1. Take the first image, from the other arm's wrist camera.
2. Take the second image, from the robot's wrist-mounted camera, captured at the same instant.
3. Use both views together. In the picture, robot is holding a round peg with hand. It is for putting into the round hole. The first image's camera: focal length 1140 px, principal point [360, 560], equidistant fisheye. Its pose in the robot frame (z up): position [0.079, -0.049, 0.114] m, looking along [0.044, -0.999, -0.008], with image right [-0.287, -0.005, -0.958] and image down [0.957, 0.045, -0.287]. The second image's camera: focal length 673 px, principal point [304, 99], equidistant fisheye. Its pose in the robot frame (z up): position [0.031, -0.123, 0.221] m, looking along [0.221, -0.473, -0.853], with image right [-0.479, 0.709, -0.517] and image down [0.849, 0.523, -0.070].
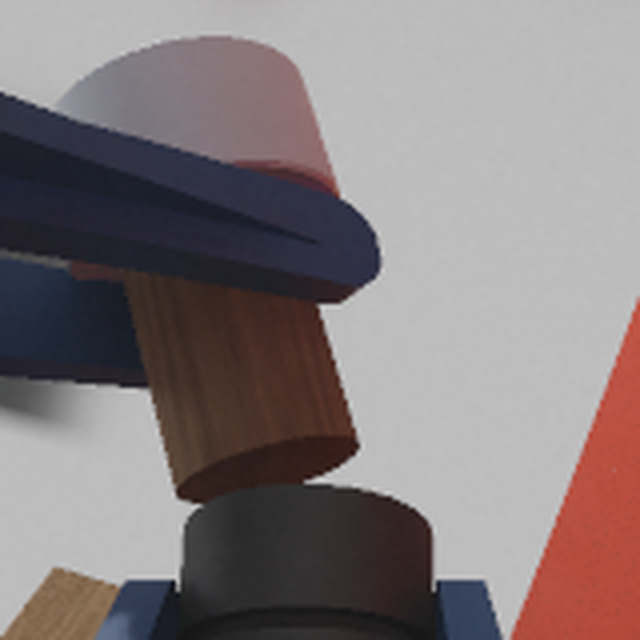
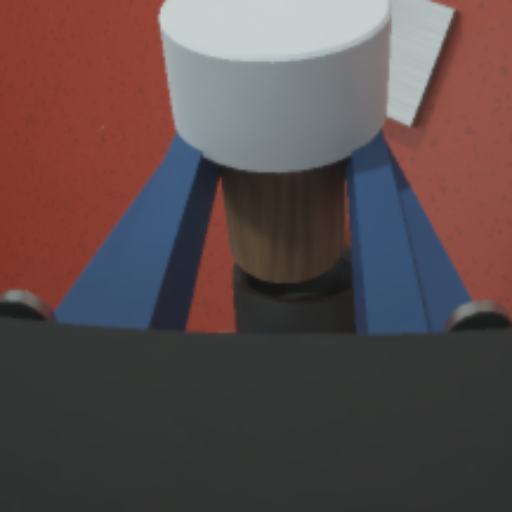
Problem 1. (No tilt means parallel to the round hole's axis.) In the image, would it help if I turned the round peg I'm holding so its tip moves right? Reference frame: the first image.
No
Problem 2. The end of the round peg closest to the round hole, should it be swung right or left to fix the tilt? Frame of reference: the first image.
It should be swung left.
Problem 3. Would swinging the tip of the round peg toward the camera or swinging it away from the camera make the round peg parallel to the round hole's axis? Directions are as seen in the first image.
Toward
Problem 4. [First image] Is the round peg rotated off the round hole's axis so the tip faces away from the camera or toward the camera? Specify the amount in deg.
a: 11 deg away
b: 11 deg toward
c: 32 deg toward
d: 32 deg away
a
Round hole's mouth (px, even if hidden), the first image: [308, 537]
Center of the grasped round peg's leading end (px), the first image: [268, 471]
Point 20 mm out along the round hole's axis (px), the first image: [311, 365]
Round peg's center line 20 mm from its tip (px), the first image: [221, 297]
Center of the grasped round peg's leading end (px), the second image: [287, 240]
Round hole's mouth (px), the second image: [301, 268]
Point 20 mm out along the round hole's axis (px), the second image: [300, 162]
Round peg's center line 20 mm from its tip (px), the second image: [282, 146]
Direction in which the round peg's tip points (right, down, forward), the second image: [0.02, 0.84, 0.54]
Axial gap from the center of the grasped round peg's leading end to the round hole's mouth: 7 mm
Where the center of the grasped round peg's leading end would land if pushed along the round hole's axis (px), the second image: [287, 277]
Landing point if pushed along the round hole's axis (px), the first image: [265, 535]
